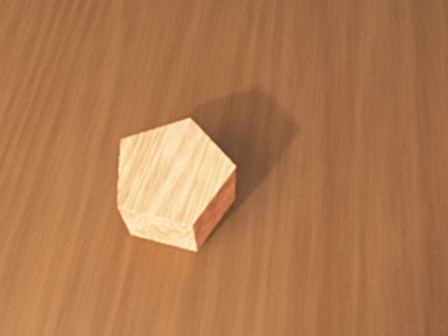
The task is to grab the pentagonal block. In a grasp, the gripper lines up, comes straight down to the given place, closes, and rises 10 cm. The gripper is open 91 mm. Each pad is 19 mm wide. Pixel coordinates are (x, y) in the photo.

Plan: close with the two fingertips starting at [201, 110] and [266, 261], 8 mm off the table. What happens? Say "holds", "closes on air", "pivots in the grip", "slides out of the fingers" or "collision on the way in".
slides out of the fingers
